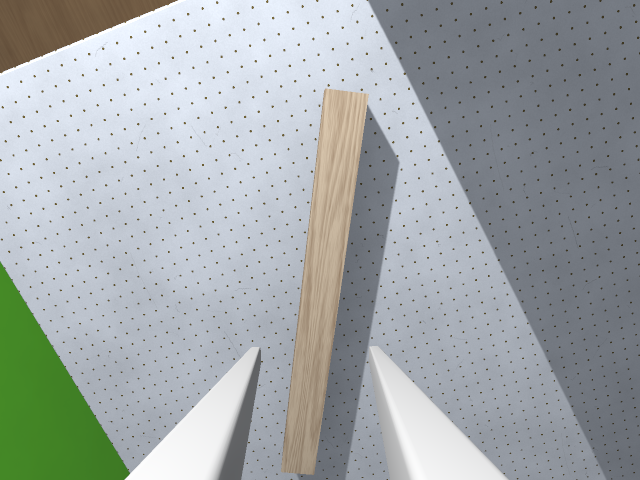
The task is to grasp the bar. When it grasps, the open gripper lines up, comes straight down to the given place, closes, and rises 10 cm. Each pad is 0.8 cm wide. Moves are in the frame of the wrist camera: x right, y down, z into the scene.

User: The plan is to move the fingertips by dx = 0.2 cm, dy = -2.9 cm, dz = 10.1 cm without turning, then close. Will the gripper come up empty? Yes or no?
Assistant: No

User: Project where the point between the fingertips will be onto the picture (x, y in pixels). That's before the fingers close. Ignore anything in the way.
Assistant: (319, 265)

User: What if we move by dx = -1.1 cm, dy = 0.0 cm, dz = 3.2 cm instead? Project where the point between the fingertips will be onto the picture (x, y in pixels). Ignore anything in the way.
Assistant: (292, 335)

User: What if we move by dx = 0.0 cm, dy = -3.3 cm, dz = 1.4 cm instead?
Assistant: (315, 269)

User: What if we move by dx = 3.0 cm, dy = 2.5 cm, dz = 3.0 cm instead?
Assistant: (379, 389)

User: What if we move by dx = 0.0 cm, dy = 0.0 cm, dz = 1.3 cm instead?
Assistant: (315, 345)

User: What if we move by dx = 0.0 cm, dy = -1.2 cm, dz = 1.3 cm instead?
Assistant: (315, 316)

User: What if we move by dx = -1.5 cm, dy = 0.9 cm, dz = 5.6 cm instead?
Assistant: (288, 342)

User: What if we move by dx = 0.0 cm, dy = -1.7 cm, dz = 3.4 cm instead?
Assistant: (315, 299)

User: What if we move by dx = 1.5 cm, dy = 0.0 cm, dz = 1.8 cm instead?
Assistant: (350, 343)
